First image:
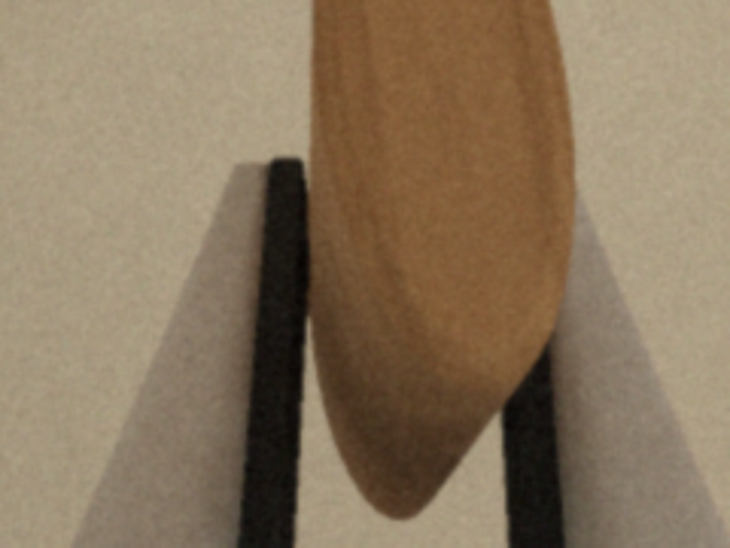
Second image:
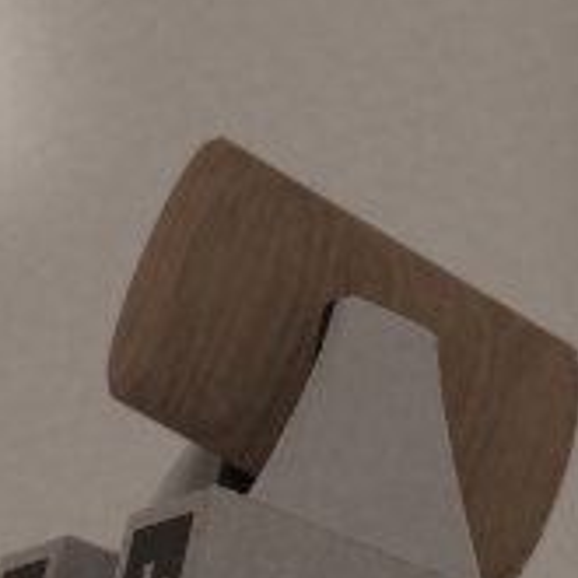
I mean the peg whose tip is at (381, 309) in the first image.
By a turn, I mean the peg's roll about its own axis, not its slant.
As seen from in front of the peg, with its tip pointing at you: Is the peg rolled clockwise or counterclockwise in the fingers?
clockwise
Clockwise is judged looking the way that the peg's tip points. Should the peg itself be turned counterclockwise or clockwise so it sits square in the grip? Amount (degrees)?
clockwise, 7 deg
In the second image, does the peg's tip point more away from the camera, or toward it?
toward
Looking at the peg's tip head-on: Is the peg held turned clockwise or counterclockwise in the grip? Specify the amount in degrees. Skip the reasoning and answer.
clockwise, 7 deg
